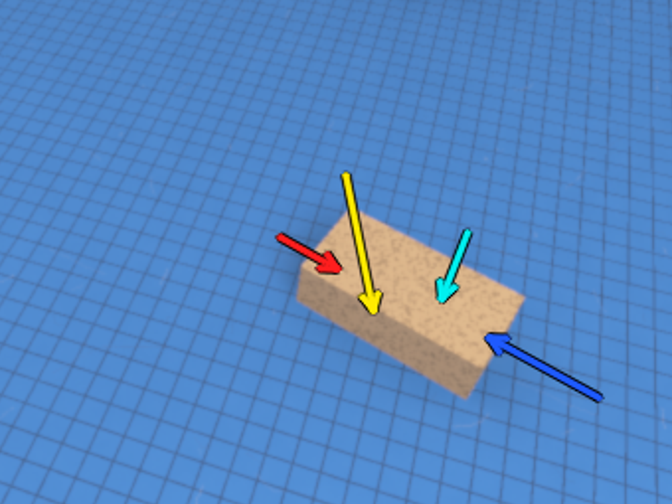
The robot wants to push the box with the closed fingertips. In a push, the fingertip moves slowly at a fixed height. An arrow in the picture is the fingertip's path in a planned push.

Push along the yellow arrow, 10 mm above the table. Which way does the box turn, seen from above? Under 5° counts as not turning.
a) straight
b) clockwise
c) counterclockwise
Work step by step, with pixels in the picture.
The push goes from [345, 175] to [373, 310].
In the picture, it goes mostly down.
The center of mass is at [405, 298].
The push's line passes left of the center of mass.
Pushing down, left of the center of mass, turns it counterclockwise.
Answer: c
